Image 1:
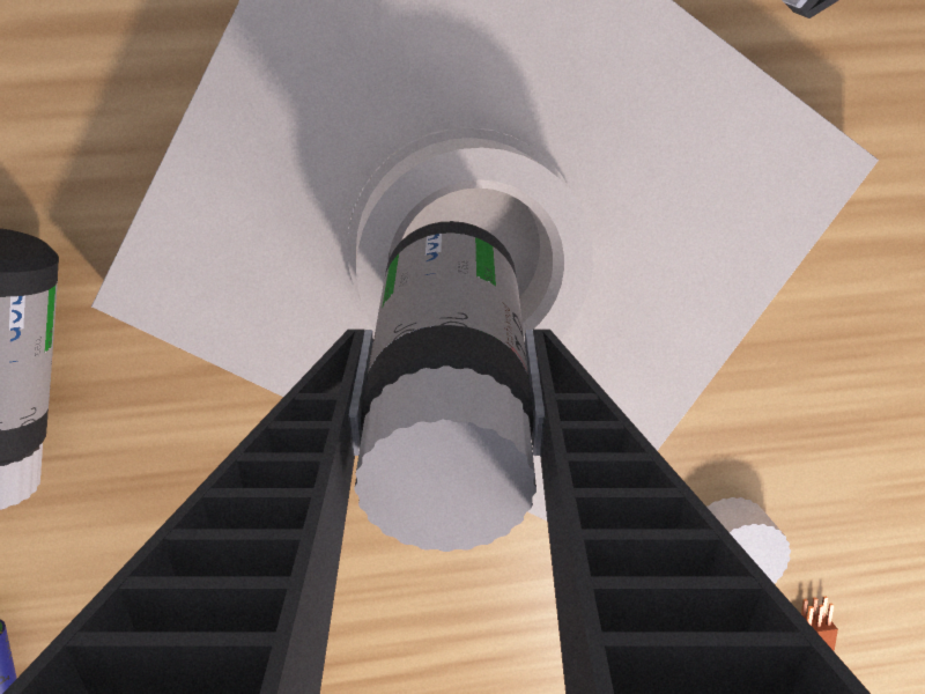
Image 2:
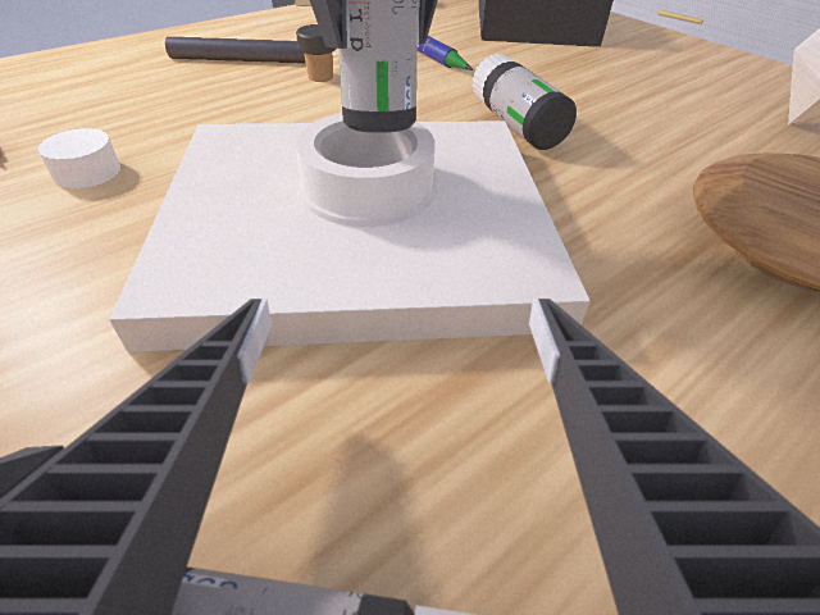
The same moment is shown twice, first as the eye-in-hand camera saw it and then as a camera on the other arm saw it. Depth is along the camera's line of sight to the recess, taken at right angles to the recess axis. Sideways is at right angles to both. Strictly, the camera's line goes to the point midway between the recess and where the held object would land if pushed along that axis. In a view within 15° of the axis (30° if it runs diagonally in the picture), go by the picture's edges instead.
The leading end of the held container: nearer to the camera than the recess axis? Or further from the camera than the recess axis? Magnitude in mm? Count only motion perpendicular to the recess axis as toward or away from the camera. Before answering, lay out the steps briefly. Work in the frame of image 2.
Image 2: leading end at (379, 125), recess at (366, 141)
Image 1: leading end at (451, 276), recess at (476, 270)
Let g be the gap along the axis, d the offset away from image 2's camera, and s the offset to the right in image 2
s ≈ 5.2 mm
In image 2 it looks 5.3 mm out along the axis: 0.89 g + 0.45 d - 0.01 s = 5.3
In image 1 it looks -5.4 mm across the axis (right is positive): -0.86 d - 0.5 s = -5.4
Solving: g = 4.4 mm, d = 3.3 mm
=> Further, 3.3 mm
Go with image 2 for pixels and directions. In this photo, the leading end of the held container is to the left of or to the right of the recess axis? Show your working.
Leading end at (379, 125), recess at (366, 141)
Gap along the axis ≈ 4.3 mm
Pushed straight in, it lands at (379, 137)
Its miss has a component of 13.9 px to the right
Scale that way ≈ 2.7 px/mm
Offset = 13.9 / 2.7 = 5.1 mm
=> Right
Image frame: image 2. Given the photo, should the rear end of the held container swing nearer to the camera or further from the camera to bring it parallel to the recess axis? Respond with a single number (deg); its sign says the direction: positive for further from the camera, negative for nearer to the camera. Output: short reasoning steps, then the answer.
If it were straight, the held container would be seen about 65° from end-on
It's seen about 78° from end-on
Its rear end leans 78 - 65 = 13° further from the camera, so its leading end points nearer to the camera
=> -13
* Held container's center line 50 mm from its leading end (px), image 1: (446, 434)
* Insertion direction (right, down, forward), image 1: [-0.13, -0.38, 0.92]
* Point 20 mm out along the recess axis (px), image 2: (364, 86)
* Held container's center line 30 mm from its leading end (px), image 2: (377, 33)
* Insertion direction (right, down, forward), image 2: [-0.03, 0.70, 0.71]
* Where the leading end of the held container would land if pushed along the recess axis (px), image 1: (448, 270)
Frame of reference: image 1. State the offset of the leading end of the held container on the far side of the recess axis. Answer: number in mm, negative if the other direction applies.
-2.6
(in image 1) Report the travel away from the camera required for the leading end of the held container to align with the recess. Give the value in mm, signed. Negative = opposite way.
2.6
